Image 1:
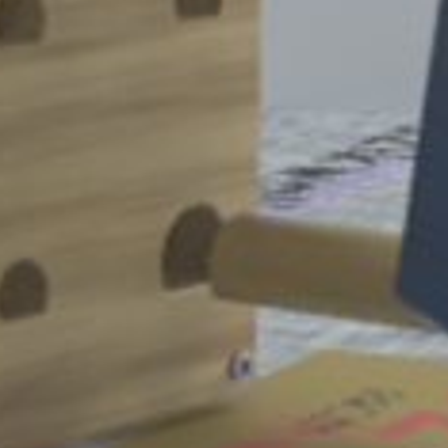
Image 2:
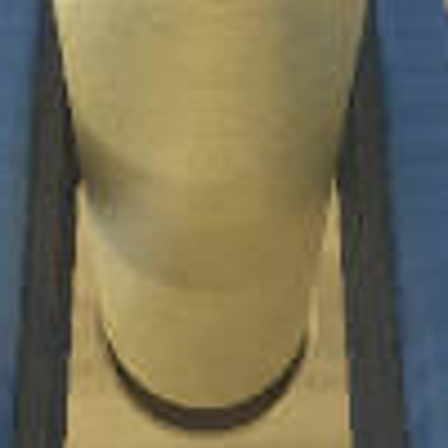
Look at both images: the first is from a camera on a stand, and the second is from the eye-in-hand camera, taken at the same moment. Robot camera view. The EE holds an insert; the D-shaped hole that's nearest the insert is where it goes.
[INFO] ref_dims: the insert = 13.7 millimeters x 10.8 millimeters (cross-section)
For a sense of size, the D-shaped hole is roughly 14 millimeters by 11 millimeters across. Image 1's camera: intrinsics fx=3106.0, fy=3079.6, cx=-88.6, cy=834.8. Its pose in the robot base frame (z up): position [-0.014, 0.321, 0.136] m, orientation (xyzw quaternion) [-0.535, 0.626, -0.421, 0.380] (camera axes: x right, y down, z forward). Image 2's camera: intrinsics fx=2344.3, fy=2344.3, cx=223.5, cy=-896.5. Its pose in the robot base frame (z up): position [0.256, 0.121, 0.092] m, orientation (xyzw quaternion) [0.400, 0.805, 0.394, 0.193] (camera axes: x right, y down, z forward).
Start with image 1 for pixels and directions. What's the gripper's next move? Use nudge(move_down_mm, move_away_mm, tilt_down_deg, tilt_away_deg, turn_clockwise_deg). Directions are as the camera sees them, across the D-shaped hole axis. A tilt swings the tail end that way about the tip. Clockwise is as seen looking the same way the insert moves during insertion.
nudge(0.0, -0.1, 0, 0, 0)
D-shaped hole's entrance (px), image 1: [197, 257]
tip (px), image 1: [238, 263]
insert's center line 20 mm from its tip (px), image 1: [358, 280]
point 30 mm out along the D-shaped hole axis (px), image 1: [376, 283]
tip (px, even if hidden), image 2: [205, 290]
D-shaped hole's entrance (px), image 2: [207, 314]
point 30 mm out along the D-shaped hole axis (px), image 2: [209, 204]
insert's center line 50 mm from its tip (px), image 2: [209, 66]
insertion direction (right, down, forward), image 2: [-0.01, 0.62, 0.79]
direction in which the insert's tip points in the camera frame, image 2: [-0.01, 0.62, 0.79]
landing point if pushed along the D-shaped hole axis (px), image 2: [205, 313]
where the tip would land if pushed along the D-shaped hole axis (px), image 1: [197, 257]
